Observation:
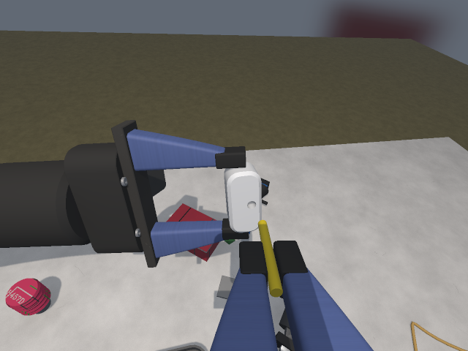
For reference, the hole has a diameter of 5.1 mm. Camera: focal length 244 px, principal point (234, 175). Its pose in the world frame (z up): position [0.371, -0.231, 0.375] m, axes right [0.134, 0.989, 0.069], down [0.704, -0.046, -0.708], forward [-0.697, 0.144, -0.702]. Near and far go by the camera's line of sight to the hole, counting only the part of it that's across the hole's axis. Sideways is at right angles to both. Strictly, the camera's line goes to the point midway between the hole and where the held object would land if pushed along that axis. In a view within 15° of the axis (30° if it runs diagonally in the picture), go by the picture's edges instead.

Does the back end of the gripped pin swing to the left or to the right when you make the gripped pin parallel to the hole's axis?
Right

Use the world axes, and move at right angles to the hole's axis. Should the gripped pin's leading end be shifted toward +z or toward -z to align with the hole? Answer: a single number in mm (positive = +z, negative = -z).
-4

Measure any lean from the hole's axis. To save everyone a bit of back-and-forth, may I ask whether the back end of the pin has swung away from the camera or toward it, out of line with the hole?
Toward

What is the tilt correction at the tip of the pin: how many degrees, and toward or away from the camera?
5° toward the camera

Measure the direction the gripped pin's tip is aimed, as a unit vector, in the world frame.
[-0.91, 0.15, -0.39]

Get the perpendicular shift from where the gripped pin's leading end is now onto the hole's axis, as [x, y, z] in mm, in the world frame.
[1.5, 0.2, -3.9]

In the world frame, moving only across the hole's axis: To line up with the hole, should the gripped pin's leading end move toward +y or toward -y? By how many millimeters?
0 mm

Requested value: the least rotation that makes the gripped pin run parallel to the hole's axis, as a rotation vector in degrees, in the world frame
[-3, 2, 7]

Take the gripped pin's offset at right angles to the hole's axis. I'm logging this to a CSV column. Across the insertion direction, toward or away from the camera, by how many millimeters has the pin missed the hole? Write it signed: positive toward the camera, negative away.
4

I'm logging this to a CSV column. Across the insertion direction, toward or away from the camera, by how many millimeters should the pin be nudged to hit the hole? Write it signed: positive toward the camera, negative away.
-4
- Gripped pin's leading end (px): (262, 223)
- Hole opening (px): (251, 205)
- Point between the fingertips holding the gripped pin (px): (267, 253)
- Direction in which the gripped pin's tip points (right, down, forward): [-0.01, -0.37, 0.93]
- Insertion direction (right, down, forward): [-0.14, -0.40, 0.91]
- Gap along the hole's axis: 24 mm
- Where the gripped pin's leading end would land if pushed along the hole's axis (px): (251, 198)
